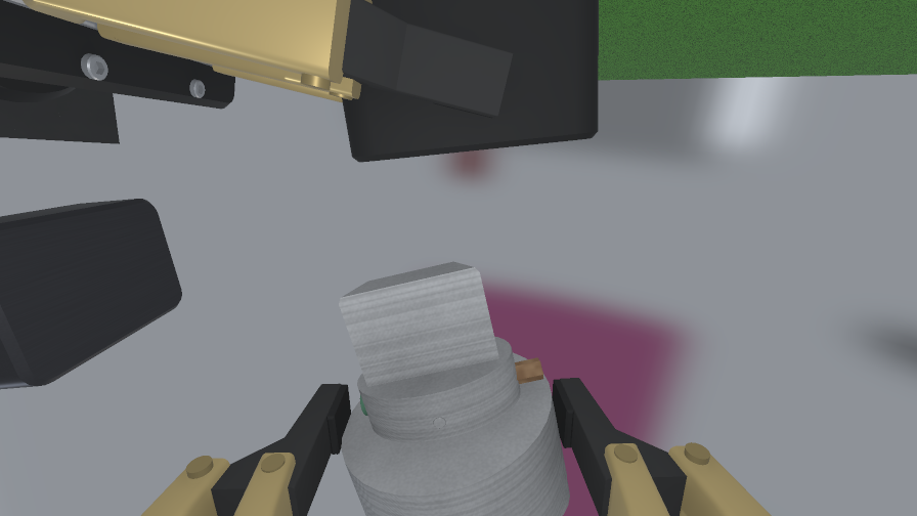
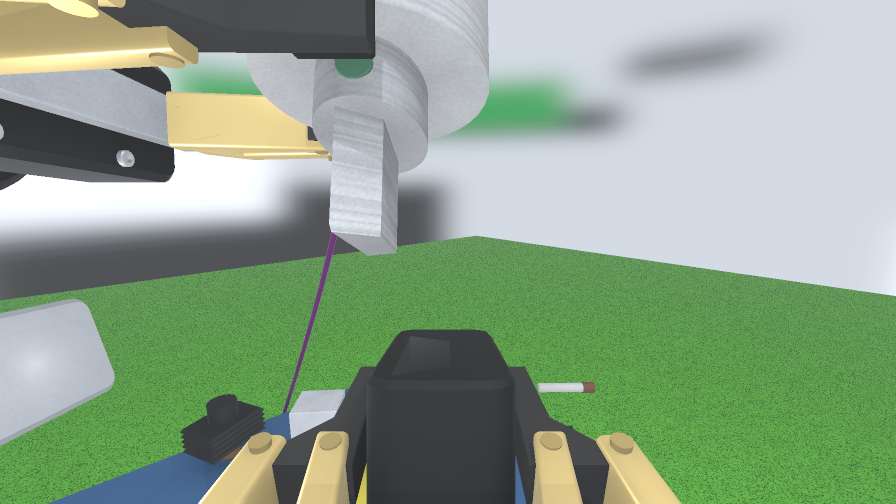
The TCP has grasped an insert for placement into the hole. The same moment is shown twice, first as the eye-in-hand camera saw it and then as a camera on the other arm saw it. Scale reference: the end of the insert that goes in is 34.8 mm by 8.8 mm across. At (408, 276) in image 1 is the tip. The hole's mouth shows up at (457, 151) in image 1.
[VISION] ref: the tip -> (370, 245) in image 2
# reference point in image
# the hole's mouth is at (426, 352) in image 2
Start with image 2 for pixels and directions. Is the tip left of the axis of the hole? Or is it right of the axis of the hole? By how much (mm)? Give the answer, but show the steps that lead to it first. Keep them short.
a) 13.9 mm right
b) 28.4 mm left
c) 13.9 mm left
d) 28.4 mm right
Tip at (370, 245), hole at (426, 352)
Gap along the axis ≈ 28.4 mm
Pushed straight in, it lands at (370, 368)
Its miss has a component of 55.4 px left
Scale that way ≈ 3.99 px/mm
Offset = 55.4 / 3.99 = 13.9 mm
Answer: c
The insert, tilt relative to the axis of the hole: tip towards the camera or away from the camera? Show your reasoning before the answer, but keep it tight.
If it were straight, the insert would be seen about 92° from end-on
It's seen about 99° from end-on
Its tail end leans 99 - 92 = 7° away from the camera, so its tip points towards the camera
Answer: towards
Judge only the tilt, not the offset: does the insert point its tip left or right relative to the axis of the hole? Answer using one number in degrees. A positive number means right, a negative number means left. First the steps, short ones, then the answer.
Tip at (370, 245)
50 mm back along its center line: (376, 51)
If it were straight, that would be at (371, 34)
The difference has a component of 3.2 px right
At about 4.16 px/mm, that's 3.2 / 4.16 = 0.8 mm
Its tail end leans asin(0.8 / 50) = 1° that way, so its tip points left
Answer: -1
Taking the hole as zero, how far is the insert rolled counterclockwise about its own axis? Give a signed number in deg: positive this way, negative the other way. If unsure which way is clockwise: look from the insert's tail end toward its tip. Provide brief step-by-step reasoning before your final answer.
Across its tip, its midline runs from (352, 246) to (388, 245)
Matched to the hole, that would run from (352, 246) to (388, 245)
So it's rolled about 0°
Answer: 0
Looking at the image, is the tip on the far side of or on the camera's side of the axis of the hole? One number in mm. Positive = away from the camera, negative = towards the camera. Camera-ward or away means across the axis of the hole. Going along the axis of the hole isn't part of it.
-13.4
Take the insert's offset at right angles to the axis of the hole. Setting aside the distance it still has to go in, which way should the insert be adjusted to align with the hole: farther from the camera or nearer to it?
Farther
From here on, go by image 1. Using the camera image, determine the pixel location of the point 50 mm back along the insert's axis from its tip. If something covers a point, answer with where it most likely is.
(455, 437)
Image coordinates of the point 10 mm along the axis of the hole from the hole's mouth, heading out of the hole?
(460, 190)
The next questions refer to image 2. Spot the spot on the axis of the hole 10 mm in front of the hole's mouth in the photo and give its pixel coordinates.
(426, 315)
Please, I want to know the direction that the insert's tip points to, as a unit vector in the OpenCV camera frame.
[0.00, 0.99, -0.15]
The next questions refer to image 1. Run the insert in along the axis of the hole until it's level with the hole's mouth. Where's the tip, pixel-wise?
(391, 159)
